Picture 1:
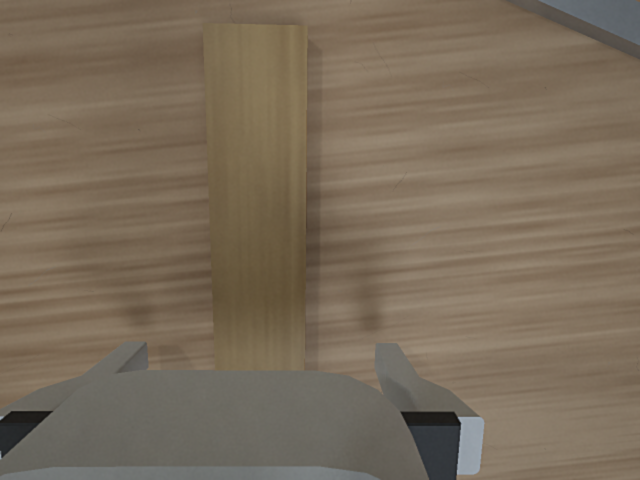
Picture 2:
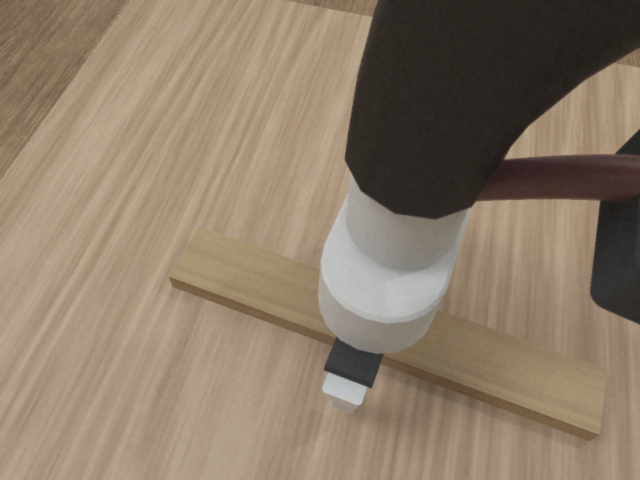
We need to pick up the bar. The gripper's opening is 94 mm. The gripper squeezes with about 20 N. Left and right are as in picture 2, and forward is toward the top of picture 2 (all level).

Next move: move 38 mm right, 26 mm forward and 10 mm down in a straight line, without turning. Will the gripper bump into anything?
Yes
